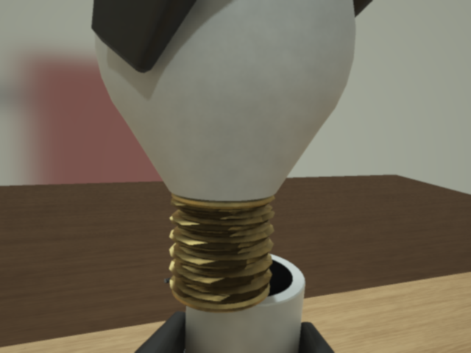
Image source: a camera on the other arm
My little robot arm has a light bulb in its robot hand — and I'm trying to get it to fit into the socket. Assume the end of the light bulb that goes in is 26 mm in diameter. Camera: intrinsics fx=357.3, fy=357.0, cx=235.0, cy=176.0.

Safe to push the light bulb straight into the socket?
No. Swing the light bulb's back end 3° toward the camera, pivoting on its leading end. Shift the light bulb 7 mm right and 12 mm away from the camera. Then push it straight in.
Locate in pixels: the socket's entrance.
(246, 272)
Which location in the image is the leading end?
(220, 288)
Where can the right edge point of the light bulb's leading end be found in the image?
(266, 290)
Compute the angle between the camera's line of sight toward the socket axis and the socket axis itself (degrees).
63°
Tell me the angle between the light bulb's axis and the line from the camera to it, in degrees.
64°
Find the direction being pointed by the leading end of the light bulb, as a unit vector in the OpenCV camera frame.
[-0.03, 0.99, 0.16]
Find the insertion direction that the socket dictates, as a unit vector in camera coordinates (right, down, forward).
[-0.05, 0.98, 0.20]
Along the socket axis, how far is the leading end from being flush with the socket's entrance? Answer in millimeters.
1 mm
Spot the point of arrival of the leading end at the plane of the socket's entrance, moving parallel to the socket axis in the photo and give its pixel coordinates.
(220, 292)
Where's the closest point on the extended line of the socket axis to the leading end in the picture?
(246, 269)
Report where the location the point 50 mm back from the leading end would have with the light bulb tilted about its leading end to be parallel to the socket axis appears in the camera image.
(230, 88)
